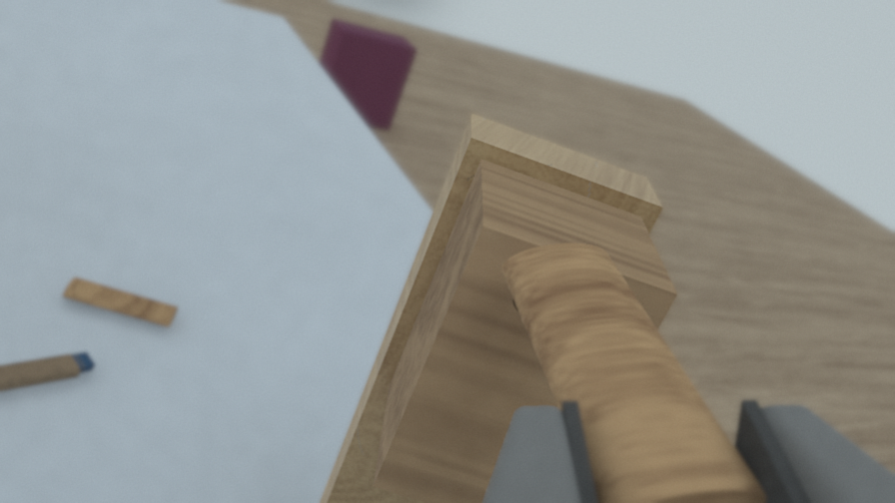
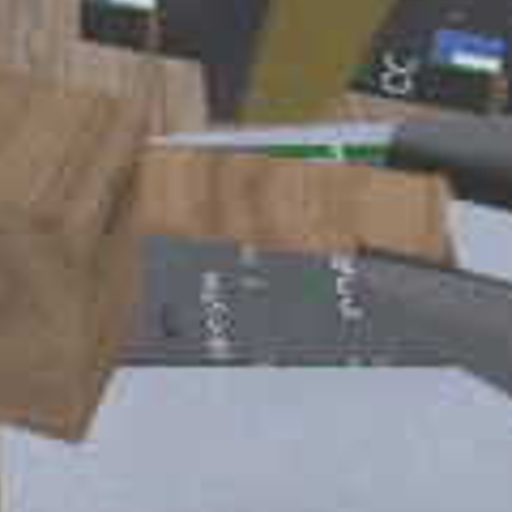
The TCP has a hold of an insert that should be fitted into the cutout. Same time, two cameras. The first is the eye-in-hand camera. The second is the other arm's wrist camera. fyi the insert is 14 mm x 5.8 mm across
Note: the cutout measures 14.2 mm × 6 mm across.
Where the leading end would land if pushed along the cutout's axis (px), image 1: (552, 248)
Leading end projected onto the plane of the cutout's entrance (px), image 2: (109, 178)
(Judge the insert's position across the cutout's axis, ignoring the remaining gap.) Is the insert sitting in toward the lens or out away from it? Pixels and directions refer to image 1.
in
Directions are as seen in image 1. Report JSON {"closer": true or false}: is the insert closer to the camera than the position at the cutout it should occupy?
{"closer": true}
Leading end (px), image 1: (556, 263)
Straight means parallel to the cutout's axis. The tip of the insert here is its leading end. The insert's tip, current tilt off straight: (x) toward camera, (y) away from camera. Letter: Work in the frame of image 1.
x
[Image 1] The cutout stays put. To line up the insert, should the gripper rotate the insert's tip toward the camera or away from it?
Rotate the tip 6° away from the camera.
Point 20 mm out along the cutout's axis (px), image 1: (578, 401)
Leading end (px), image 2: (140, 186)
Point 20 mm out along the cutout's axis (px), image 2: (252, 235)
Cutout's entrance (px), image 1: (561, 314)
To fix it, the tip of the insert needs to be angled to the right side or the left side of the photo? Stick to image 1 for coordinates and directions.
It needs to be angled to the right side.
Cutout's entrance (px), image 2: (119, 201)
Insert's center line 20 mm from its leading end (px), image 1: (606, 358)
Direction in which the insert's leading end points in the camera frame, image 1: [-0.15, -0.49, 0.86]
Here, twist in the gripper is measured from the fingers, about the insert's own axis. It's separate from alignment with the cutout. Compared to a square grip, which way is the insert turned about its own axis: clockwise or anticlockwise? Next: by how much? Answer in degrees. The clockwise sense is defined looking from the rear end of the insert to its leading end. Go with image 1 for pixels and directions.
0°
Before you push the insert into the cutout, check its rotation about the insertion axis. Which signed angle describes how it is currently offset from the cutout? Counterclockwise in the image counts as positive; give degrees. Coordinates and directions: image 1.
+22°
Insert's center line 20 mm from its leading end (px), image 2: (284, 203)
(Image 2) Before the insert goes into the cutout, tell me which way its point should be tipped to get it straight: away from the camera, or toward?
Away
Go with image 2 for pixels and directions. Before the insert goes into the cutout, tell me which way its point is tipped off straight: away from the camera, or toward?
Toward
